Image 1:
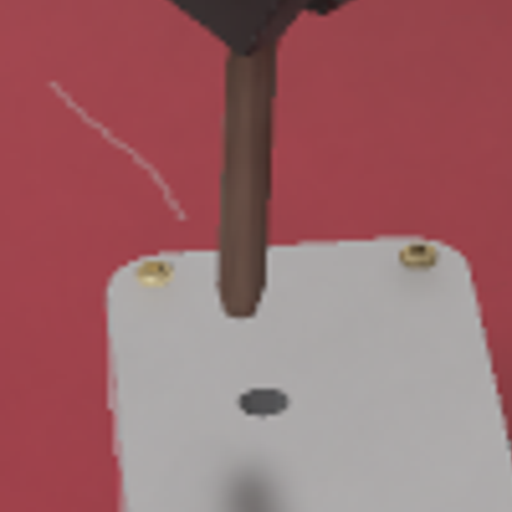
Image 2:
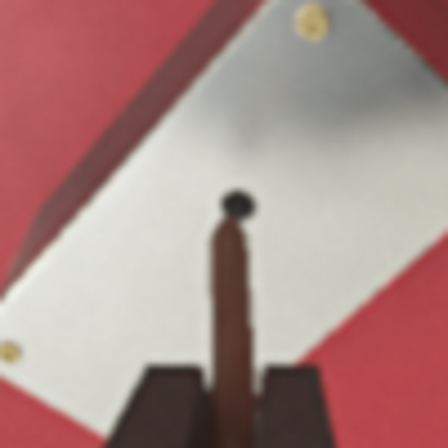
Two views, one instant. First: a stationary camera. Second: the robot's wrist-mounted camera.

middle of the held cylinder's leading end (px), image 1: (239, 311)
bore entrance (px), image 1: (263, 402)
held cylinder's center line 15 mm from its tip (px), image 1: (246, 177)
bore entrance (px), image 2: (238, 205)
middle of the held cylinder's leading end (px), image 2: (228, 226)
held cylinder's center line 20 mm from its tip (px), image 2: (231, 320)
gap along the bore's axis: 9.8 mm
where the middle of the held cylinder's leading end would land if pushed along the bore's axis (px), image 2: (235, 188)
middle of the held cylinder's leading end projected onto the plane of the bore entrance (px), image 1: (242, 393)
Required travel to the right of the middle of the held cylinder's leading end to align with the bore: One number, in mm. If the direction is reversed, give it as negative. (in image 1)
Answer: 2.1
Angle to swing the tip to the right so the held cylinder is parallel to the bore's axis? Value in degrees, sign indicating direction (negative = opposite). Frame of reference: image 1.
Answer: 5
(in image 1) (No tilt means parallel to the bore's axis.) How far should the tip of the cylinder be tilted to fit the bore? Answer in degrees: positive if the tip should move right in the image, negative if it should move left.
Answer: +5°
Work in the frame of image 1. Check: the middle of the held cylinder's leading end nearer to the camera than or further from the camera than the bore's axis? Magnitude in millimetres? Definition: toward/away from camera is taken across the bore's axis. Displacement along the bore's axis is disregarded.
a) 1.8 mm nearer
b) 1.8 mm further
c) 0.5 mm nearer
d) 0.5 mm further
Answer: b
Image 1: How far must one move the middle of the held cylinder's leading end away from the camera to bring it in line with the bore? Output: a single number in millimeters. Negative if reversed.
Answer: -1.8
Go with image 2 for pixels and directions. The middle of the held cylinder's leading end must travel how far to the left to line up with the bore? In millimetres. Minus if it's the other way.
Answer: -0.7
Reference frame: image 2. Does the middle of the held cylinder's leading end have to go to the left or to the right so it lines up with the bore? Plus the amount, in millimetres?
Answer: 0.7 mm right
